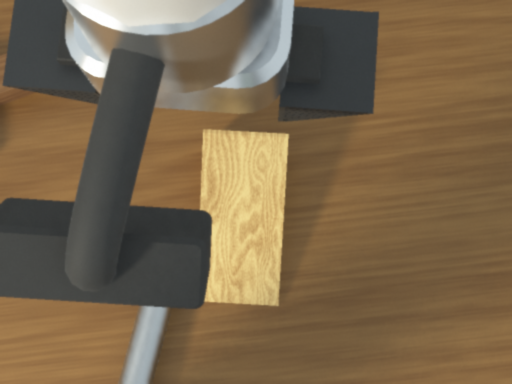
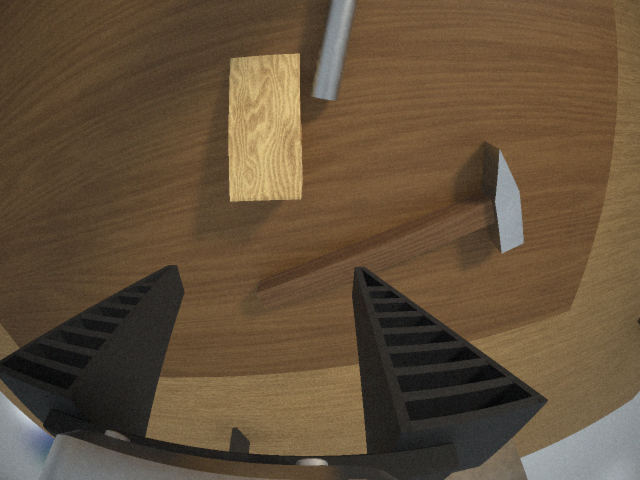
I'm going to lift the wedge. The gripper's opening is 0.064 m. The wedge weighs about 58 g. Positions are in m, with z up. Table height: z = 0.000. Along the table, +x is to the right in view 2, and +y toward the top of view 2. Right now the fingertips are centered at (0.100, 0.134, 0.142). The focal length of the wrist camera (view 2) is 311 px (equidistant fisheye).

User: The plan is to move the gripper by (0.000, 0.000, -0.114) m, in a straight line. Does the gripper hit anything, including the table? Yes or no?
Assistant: Yes

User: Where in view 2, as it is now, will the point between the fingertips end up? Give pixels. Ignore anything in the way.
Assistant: (286, 176)

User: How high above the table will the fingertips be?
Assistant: 0.028 m

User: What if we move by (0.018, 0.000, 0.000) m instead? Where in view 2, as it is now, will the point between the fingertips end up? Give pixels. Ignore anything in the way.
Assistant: (312, 280)

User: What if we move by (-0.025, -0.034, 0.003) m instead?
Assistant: (214, 346)

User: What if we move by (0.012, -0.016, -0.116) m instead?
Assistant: (304, 196)

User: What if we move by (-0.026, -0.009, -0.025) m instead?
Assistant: (217, 261)

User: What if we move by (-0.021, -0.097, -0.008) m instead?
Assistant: (249, 399)

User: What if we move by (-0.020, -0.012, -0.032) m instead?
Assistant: (233, 259)

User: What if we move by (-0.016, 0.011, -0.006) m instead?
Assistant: (217, 246)
